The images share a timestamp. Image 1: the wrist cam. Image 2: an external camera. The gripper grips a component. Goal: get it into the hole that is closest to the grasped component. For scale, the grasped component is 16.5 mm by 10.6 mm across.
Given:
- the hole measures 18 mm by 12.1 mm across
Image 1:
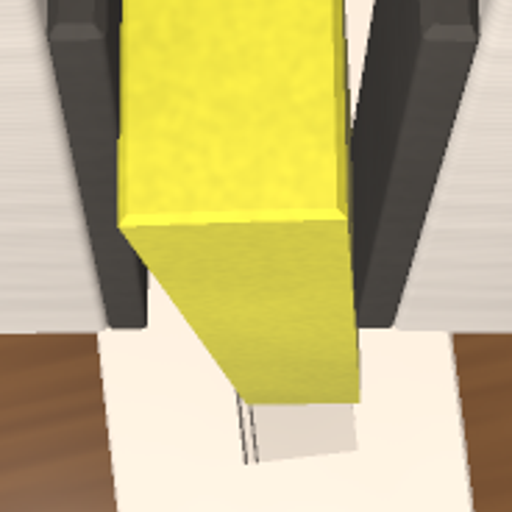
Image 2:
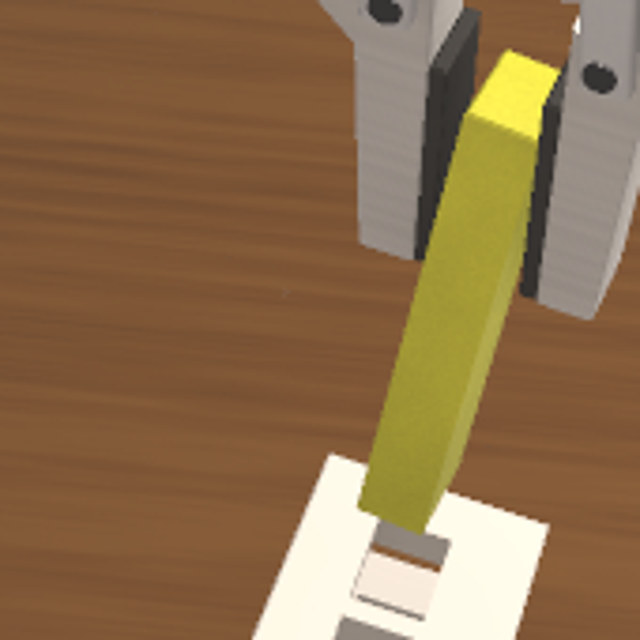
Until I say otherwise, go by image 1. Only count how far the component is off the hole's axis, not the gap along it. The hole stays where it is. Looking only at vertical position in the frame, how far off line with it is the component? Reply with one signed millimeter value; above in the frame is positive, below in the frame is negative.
+3 mm
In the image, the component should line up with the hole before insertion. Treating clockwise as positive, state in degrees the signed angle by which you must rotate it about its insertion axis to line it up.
-6°
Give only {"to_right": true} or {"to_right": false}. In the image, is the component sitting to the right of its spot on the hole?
{"to_right": true}
